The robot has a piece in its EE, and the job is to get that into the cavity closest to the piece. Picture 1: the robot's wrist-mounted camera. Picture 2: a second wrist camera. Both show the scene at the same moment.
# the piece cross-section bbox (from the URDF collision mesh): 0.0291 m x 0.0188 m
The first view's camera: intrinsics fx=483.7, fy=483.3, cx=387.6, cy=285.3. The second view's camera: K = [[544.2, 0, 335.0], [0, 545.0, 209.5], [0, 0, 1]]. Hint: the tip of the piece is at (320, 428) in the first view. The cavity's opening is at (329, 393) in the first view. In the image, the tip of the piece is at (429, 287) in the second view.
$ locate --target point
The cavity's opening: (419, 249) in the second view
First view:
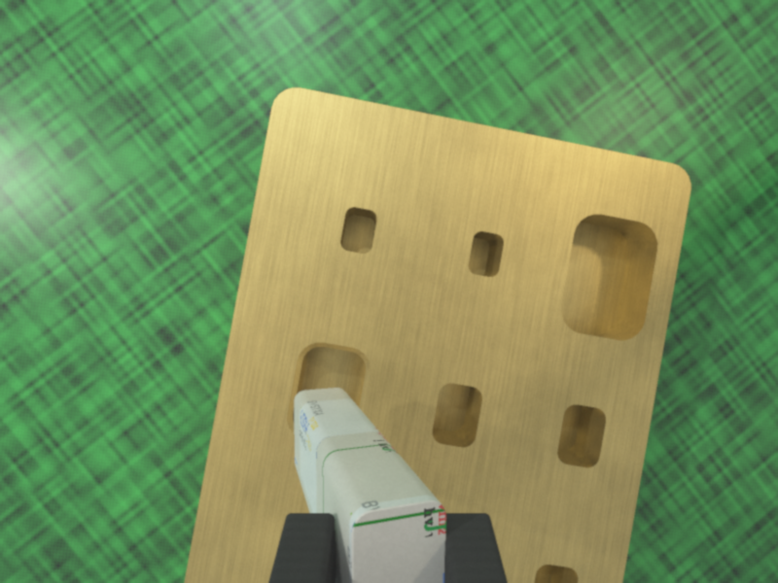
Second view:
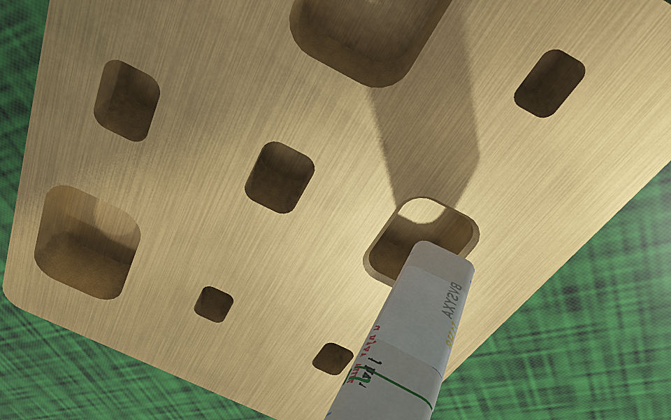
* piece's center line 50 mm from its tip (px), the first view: (354, 493)
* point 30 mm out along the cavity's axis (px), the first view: (323, 412)
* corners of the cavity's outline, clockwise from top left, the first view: (305, 344), (368, 355), (352, 443), (288, 432)
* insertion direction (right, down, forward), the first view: [-0.06, 0.00, 1.00]
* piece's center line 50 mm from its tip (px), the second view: (380, 405)
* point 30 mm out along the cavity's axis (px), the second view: (417, 310)
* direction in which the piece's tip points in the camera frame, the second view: [0.36, -0.41, 0.84]
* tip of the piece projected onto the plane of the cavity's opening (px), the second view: (429, 236)
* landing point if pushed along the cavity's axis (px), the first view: (326, 410)

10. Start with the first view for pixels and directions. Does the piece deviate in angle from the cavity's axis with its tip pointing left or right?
left

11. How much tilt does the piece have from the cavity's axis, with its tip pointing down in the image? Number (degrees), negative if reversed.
-3

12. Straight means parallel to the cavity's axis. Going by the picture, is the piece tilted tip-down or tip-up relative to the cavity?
tip-up

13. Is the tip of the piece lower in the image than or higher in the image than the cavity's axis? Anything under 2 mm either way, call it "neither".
lower

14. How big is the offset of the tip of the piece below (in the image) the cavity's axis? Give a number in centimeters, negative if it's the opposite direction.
0.7

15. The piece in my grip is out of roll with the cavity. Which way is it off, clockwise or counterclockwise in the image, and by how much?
Counterclockwise, by 11°.

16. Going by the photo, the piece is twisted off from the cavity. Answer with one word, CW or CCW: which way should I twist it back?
CW

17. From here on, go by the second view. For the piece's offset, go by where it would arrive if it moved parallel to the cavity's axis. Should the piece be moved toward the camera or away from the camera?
away from the camera

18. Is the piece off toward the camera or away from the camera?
toward the camera
